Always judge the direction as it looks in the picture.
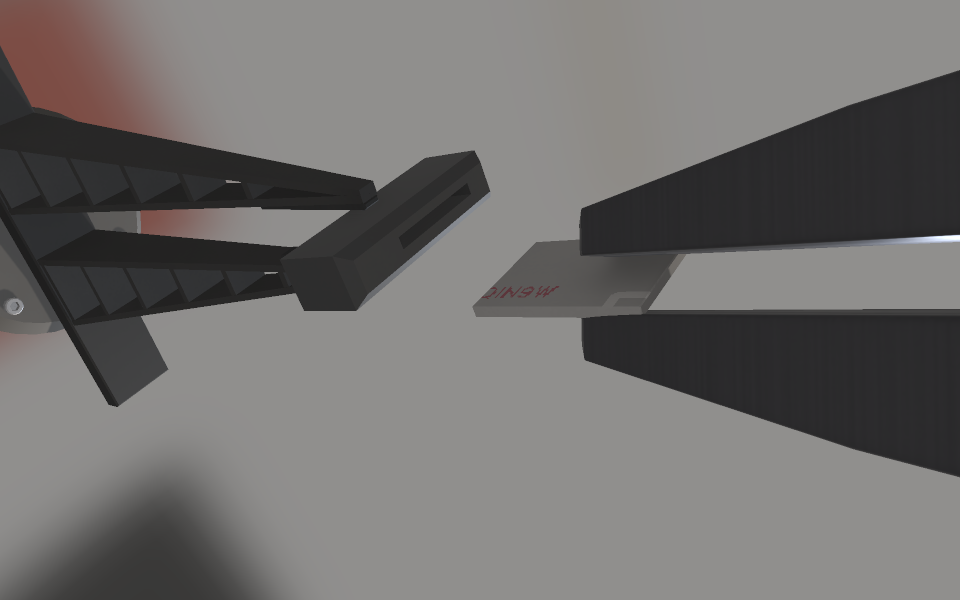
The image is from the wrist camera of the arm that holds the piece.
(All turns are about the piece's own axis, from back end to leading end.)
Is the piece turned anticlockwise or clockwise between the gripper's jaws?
anticlockwise

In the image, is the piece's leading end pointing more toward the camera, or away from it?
away
